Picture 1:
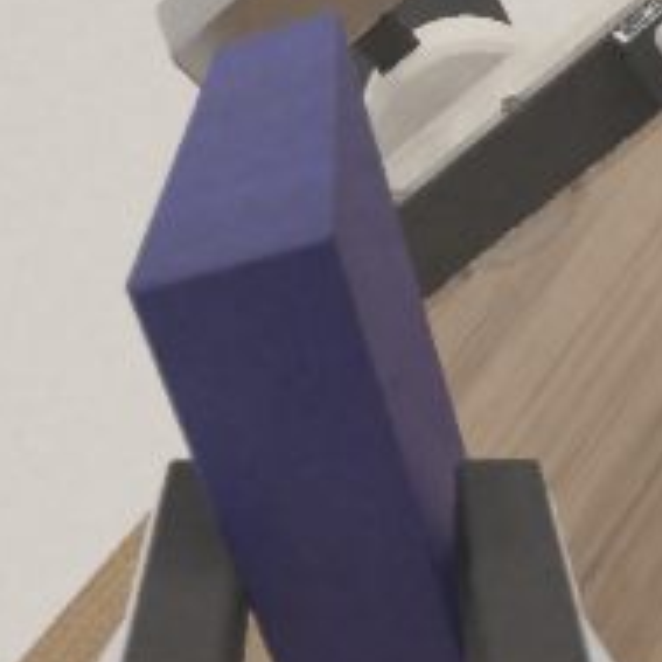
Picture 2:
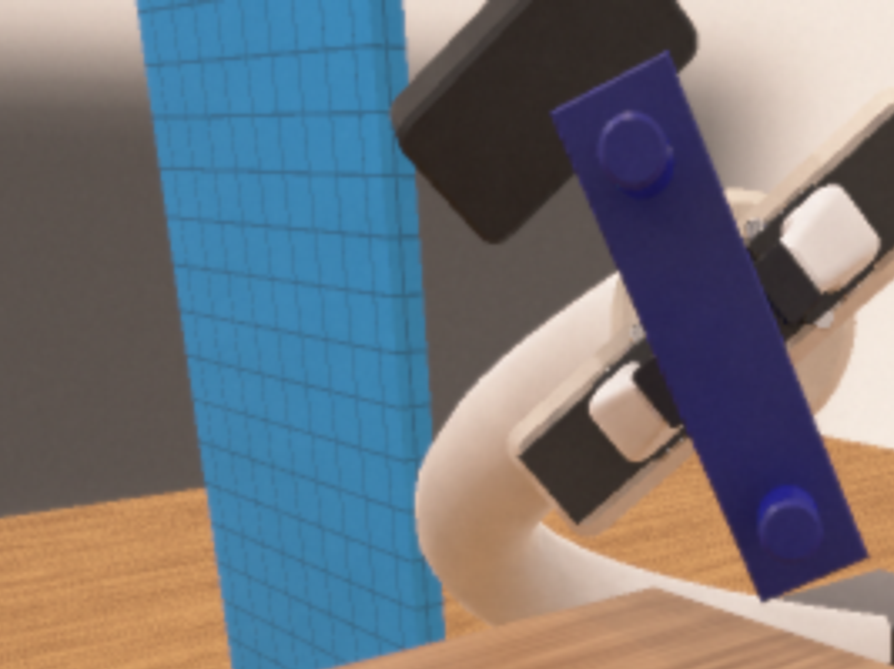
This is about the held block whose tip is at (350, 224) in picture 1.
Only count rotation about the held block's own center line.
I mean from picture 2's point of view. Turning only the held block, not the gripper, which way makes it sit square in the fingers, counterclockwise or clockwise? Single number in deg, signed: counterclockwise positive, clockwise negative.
16

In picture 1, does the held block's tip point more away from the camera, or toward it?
away

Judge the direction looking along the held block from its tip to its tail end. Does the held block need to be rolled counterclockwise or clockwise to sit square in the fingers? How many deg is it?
16° counterclockwise

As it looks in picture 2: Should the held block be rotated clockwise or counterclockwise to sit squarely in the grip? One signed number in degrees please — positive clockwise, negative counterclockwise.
-16

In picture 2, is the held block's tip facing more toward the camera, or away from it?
toward
